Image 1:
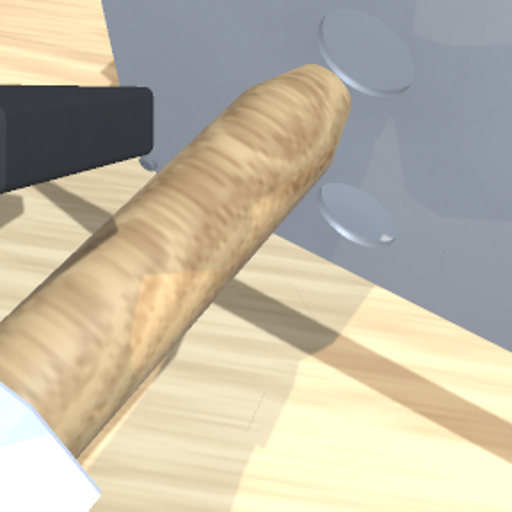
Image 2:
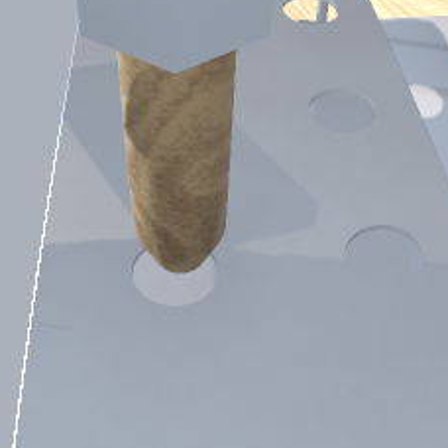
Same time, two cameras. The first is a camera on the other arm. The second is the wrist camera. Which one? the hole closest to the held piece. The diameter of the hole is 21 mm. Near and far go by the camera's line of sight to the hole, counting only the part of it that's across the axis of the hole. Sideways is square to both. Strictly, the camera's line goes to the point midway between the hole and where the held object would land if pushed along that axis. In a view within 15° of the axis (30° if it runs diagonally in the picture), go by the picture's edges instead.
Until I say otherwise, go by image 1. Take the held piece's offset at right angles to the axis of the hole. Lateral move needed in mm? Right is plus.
1.6 mm
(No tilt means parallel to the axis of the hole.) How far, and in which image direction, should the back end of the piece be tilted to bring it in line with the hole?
4° to the right
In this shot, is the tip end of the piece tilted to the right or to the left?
It's tilted to the right.
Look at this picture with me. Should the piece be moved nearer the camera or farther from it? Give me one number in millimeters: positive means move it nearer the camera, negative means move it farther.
+2.0 mm
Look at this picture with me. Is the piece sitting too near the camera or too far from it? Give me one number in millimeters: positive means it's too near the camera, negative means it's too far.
-2.0 mm
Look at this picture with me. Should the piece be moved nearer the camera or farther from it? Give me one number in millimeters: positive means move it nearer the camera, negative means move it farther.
+2.0 mm
